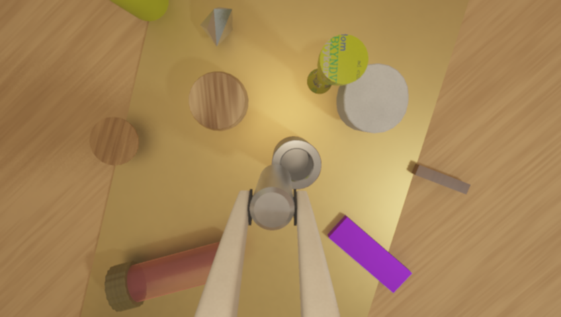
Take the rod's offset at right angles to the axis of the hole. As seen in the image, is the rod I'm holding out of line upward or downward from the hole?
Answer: downward
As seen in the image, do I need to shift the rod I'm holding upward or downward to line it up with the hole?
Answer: upward
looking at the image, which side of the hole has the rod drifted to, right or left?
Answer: left
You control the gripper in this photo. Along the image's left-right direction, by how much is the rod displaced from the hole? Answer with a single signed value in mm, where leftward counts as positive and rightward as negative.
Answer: +13 mm
